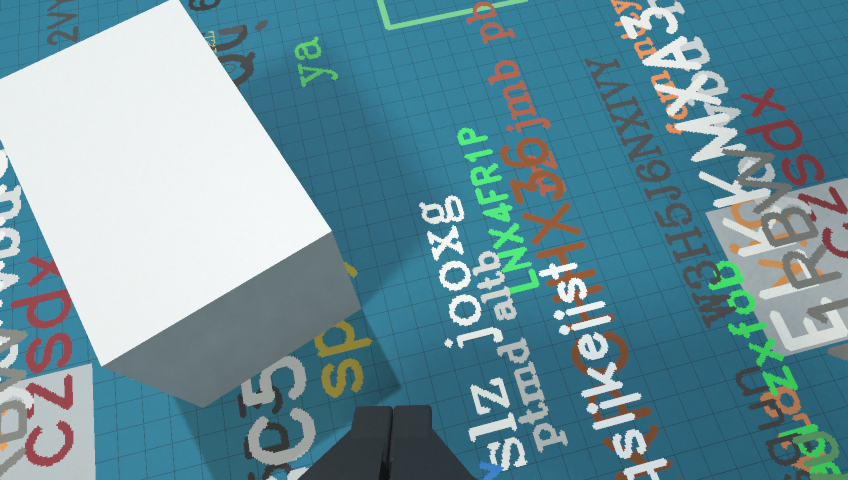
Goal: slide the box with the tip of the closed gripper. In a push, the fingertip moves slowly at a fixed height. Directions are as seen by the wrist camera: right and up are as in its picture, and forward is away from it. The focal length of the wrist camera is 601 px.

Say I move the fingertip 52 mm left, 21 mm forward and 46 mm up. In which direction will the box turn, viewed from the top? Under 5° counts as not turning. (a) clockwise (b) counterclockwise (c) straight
c

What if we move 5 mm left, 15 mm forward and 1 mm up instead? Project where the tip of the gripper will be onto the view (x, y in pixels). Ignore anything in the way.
(379, 397)
